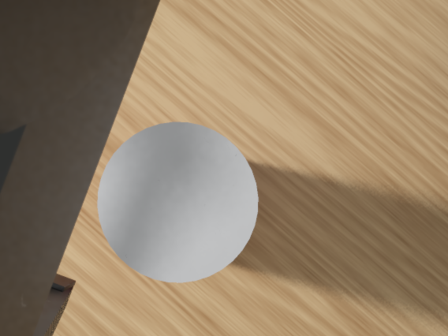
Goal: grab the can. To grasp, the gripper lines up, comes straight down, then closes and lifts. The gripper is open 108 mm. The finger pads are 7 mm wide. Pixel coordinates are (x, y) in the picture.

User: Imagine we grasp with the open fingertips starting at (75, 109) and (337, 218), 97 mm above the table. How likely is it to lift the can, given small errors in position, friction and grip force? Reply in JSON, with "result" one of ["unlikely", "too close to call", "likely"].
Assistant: {"result": "too close to call"}
